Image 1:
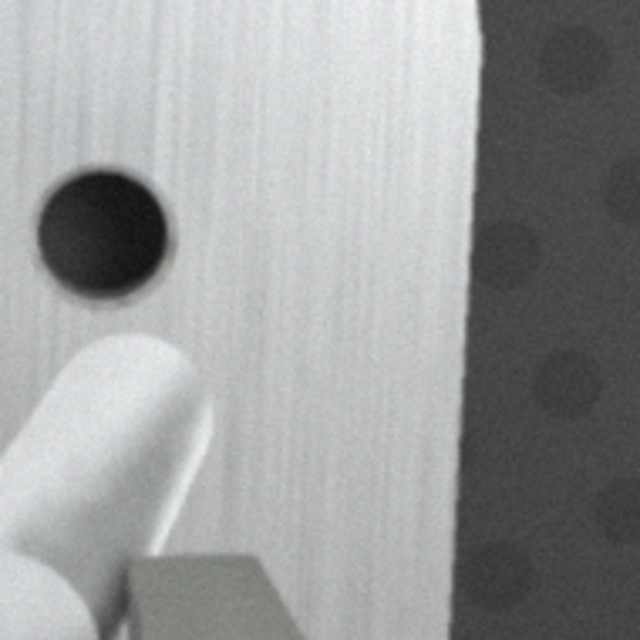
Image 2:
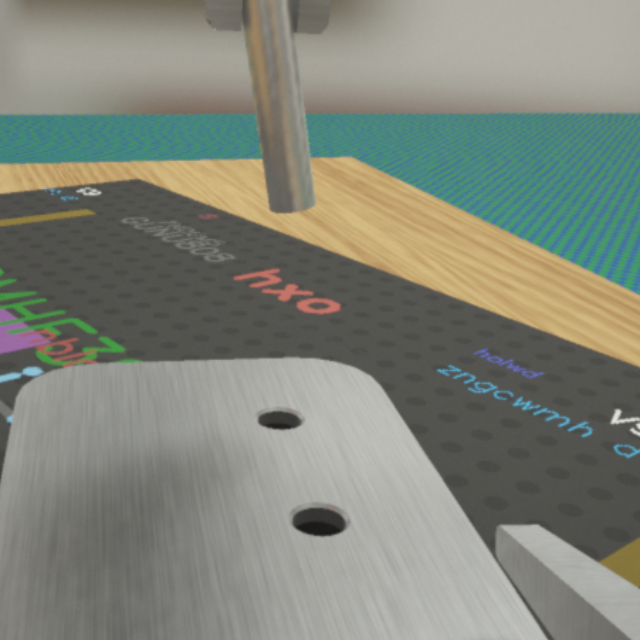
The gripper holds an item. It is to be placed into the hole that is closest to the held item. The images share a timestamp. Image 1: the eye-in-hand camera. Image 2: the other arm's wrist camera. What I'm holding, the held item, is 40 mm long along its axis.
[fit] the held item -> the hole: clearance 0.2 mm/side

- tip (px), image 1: (132, 413)
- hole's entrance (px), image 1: (103, 237)
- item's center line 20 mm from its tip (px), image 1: (72, 518)
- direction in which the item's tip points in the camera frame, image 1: [0.12, -0.10, 0.99]
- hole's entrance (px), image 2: (279, 418)
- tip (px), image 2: (292, 206)
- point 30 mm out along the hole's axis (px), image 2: (286, 281)
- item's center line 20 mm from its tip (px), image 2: (278, 99)
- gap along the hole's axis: 45 mm
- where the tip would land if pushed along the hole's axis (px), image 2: (281, 419)
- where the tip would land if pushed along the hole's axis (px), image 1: (106, 248)

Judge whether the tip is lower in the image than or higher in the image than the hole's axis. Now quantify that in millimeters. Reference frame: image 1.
1 mm lower

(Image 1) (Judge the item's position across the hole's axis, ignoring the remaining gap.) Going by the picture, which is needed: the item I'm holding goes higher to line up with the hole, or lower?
higher

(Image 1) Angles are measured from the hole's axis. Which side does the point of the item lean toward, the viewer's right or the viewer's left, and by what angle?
The viewer's right, 11°

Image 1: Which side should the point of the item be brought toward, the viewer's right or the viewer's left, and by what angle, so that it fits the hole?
The viewer's left, 11°
